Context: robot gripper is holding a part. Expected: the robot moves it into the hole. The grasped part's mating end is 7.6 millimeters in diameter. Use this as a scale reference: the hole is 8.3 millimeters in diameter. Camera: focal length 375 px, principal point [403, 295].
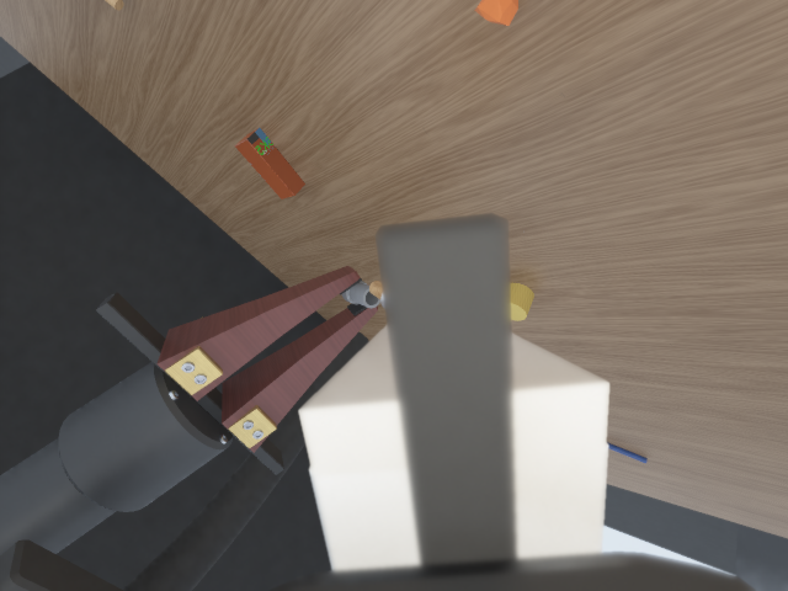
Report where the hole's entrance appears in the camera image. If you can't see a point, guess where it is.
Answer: [372, 297]
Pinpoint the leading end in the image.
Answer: [375, 287]
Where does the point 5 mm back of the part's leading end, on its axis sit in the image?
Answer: [380, 290]
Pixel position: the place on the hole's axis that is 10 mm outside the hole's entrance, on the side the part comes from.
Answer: [382, 301]
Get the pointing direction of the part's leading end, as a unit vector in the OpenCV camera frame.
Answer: [-0.57, -0.37, 0.74]
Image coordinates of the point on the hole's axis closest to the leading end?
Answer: [373, 298]
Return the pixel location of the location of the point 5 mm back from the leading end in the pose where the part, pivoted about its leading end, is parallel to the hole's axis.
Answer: [379, 288]
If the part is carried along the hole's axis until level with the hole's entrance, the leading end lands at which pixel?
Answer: [374, 286]
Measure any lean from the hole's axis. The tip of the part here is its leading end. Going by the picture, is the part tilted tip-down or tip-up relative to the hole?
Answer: tip-up
